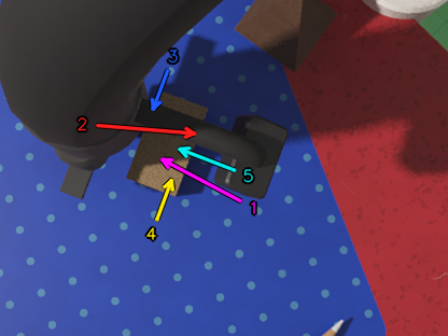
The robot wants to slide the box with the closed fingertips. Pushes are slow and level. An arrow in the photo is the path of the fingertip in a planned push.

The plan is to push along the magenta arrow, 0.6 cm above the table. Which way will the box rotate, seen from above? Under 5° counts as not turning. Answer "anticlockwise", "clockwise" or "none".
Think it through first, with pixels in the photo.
The push goes from (240, 200) to (162, 159).
In the photo, it goes mostly left.
The center of mass is at (167, 144).
The push's line passes below the center of mass.
Pushing left, below the center of mass, turns it clockwise.
Answer: clockwise
